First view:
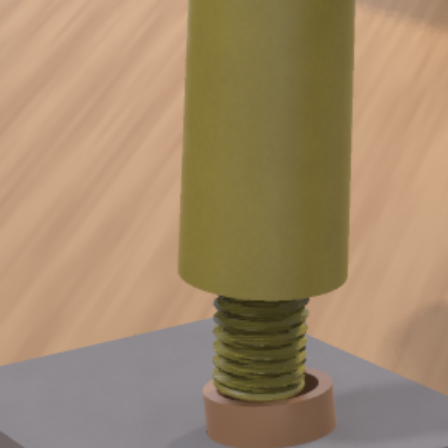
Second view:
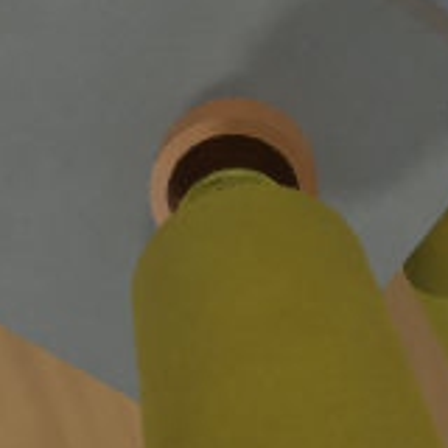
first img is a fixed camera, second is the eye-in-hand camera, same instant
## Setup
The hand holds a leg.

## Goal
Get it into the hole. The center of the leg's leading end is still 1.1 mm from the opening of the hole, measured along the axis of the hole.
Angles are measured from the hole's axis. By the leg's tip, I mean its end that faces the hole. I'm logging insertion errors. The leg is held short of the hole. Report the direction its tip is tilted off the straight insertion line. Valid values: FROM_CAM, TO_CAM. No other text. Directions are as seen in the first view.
FROM_CAM

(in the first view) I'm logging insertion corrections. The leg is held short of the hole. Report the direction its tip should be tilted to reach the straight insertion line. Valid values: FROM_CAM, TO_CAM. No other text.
TO_CAM

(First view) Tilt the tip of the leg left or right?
Right

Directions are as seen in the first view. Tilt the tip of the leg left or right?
Right

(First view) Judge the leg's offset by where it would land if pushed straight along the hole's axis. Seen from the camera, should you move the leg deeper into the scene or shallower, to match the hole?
Deeper

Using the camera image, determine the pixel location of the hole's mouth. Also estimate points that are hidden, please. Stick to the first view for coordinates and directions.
(267, 385)

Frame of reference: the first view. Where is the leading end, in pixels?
(258, 385)

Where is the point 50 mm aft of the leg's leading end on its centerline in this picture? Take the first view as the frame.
(267, 100)

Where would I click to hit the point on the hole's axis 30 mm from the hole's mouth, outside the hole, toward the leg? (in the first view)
(250, 216)

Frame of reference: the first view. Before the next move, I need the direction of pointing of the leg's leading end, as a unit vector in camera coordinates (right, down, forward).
[0.03, 0.95, 0.31]

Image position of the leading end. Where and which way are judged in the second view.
(233, 221)

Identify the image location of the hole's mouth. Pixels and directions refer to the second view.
(233, 196)

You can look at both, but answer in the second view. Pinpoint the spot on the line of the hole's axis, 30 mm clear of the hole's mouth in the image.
(223, 305)

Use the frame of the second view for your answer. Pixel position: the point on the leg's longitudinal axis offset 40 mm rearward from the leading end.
(274, 384)

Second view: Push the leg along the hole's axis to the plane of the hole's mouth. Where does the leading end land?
(234, 218)

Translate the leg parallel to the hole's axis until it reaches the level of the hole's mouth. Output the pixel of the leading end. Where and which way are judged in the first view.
(258, 391)
